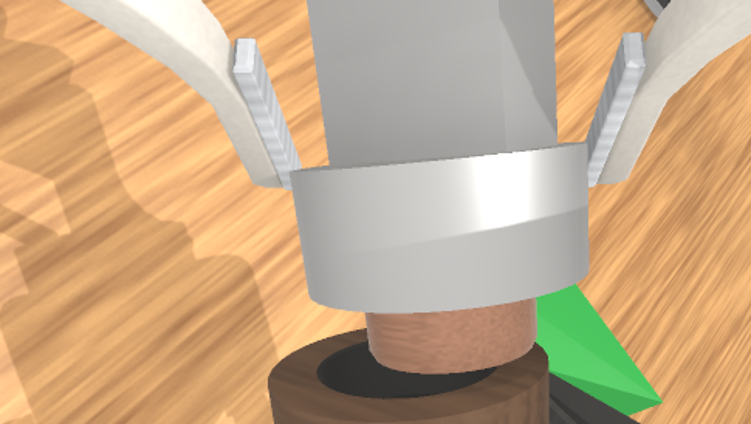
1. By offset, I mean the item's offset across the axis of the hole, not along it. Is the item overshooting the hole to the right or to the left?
right

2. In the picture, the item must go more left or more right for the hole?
More left

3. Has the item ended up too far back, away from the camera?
Yes

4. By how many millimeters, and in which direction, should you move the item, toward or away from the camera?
2 mm toward the camera

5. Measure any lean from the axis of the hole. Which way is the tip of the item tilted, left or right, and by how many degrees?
Right, 2 degrees

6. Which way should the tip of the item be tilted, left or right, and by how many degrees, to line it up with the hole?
Left, 2 degrees
